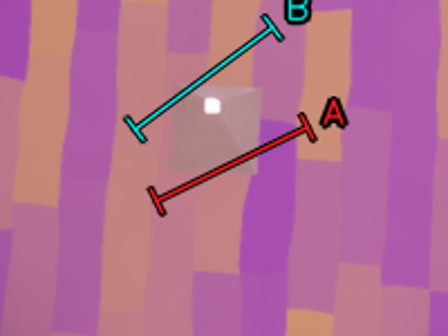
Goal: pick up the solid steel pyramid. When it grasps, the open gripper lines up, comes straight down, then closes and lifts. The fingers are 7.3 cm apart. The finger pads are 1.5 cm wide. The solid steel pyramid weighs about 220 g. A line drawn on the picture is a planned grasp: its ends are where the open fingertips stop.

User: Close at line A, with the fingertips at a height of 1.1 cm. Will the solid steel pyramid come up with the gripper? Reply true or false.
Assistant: false
